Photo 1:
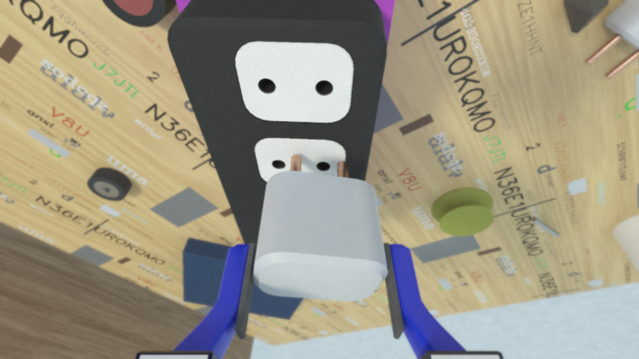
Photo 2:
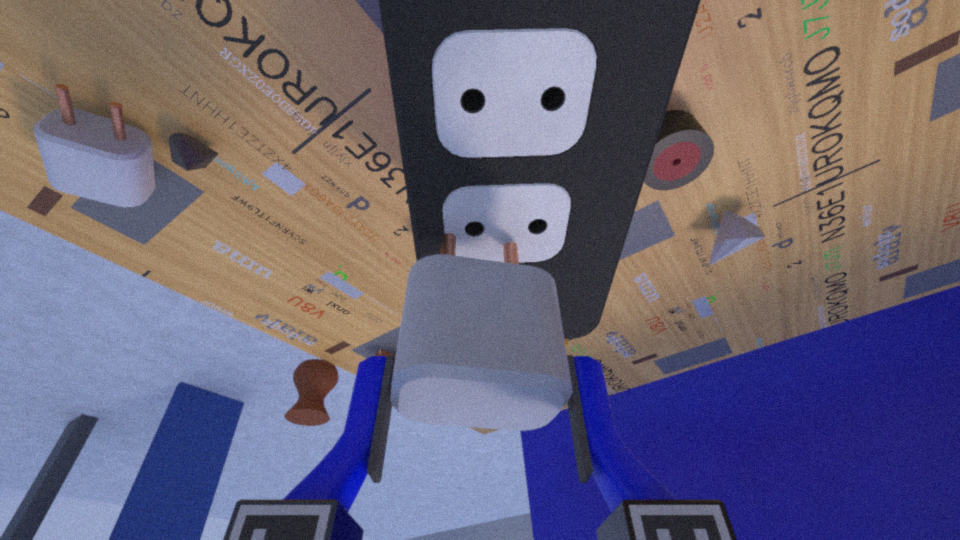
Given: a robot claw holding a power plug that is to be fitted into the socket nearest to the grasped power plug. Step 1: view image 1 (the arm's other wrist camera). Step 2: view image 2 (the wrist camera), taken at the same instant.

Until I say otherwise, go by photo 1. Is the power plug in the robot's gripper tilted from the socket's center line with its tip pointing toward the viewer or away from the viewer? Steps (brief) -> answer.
If it were straight, the power plug would be seen about 47° from end-on
It's seen about 44° from end-on
Its rear end leans 47 - 44 = 3° toward the viewer, so its tip points away from the viewer
=> Away
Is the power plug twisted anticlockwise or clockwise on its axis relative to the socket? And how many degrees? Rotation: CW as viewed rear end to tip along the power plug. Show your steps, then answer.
Across its tip, its midline runs from (291, 156) to (346, 164)
Matched to the socket, that would run from (291, 160) to (347, 160)
So it's rolled about 11° clockwise
=> 11° clockwise
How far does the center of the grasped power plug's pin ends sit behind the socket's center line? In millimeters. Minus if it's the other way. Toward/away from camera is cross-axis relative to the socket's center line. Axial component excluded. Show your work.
Photo 1: tip at (319, 160), socket at (300, 165)
Photo 2: tip at (480, 241), socket at (506, 227)
Let g be the gap along the axis, d the offset away from photo 1's camera, and s the offset to the right in photo 1
s ≈ 7.5 mm
In photo 1 it looks -3.0 mm out along the axis: 0.74 g + 0.67 d - 0.03 s = -3.0
In photo 2 it looks 2.7 mm out along the axis: 0.63 g - 0.75 d - 0.21 s = 2.7
Solving: g = 0.8 mm, d = -5.0 mm
=> -5.0
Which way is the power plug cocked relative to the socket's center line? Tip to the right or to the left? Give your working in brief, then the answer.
Tip at (319, 160)
50 mm back along its center line: (319, 275)
If it were straight, that would be at (309, 278)
The difference has a component of 8.9 px to the right
At about 3.27 px/mm, that's 8.9 / 3.27 = 2.7 mm
Its rear end leans asin(2.7 / 50) = 3° that way, so its tip points to the left
=> Left
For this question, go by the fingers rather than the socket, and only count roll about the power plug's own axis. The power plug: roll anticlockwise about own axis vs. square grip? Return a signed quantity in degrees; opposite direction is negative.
-11
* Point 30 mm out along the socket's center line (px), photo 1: (292, 226)
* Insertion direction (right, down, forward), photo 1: [0.06, -0.77, 0.64]
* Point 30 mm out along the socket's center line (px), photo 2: (518, 303)
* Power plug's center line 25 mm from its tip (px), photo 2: (480, 306)
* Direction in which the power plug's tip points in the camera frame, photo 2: [0.00, -0.73, 0.68]
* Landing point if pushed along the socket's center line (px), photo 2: (479, 239)
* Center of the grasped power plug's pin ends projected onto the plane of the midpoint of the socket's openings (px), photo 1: (319, 159)
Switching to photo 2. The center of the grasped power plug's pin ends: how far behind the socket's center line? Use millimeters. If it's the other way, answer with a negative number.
3.3
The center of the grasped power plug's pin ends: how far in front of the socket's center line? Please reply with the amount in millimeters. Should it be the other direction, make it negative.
-3.3
